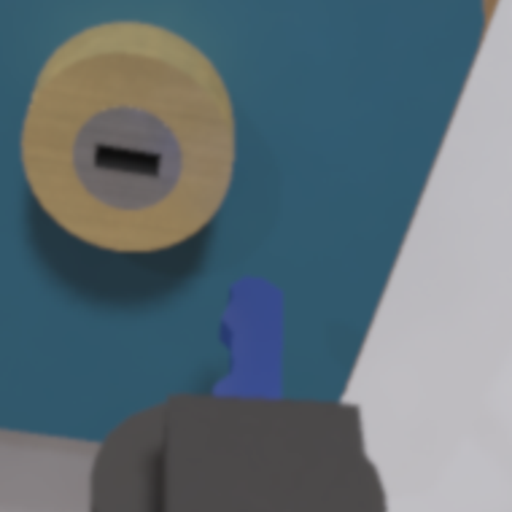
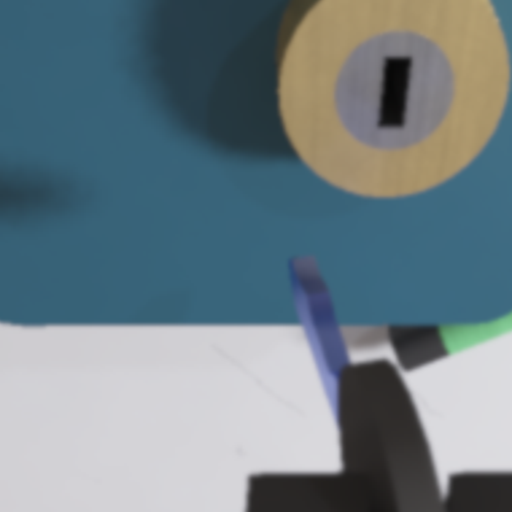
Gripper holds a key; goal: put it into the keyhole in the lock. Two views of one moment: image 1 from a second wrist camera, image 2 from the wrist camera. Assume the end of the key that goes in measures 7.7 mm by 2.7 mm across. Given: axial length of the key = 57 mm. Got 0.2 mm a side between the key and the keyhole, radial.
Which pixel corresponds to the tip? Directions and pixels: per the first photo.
[252, 286]

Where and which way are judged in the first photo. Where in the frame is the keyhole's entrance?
[127, 160]

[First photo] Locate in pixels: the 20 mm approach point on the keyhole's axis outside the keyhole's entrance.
[113, 254]

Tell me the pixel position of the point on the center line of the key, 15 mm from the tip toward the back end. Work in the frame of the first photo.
[248, 346]

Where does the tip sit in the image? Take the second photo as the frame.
[299, 265]

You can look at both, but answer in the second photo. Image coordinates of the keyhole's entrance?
[394, 93]

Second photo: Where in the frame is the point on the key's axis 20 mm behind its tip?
[335, 364]

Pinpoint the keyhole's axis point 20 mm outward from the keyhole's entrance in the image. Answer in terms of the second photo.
[417, 193]

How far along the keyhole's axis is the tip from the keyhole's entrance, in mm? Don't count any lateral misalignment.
6.9 mm

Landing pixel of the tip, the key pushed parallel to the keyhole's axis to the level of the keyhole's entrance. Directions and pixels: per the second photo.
[296, 232]

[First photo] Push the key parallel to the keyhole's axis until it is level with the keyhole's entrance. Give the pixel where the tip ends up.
[252, 256]

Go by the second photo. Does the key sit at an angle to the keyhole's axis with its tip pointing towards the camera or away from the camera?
Away

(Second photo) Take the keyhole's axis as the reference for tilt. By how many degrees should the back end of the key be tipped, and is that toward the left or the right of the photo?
8.7°, toward the left.

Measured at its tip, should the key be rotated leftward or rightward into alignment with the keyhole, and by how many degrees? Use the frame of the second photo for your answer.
Rightward, 8.7°

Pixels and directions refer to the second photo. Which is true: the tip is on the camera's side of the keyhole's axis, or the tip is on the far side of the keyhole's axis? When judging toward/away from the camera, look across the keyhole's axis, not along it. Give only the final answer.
Far side

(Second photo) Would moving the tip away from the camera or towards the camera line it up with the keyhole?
Towards

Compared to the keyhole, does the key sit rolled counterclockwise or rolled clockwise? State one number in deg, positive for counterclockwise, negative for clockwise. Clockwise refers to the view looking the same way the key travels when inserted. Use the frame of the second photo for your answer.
4.7

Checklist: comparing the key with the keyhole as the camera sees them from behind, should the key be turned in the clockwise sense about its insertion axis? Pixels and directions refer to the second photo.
Yes

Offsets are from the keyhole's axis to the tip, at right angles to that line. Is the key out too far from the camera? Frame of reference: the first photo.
Yes

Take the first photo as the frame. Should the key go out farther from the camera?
No
